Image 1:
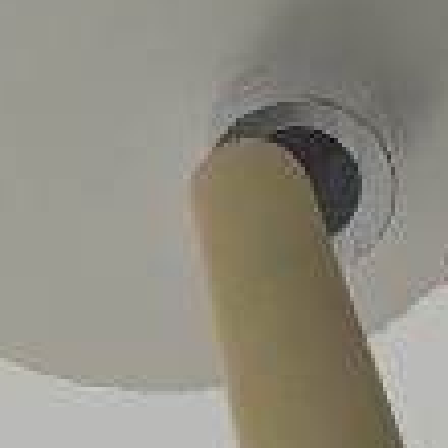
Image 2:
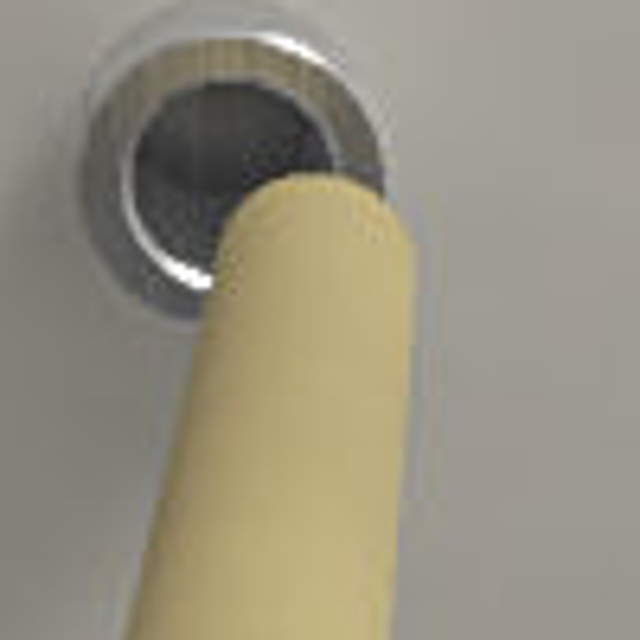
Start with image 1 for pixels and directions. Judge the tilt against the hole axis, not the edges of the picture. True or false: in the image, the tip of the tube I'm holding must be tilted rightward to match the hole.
True
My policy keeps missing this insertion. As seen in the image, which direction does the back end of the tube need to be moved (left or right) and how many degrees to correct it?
Left, 6.8 degrees
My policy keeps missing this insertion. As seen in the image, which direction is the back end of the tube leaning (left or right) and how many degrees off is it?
Right, 6.8 degrees
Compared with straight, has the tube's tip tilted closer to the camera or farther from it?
Farther from the camera.
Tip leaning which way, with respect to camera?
Away from the camera.
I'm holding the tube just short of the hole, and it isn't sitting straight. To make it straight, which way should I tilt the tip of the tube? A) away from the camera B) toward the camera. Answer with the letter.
B
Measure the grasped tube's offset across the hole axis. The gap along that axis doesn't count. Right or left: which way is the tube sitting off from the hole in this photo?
left
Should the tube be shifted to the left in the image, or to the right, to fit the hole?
It should be shifted to the right.
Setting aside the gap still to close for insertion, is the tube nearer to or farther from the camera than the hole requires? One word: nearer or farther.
nearer
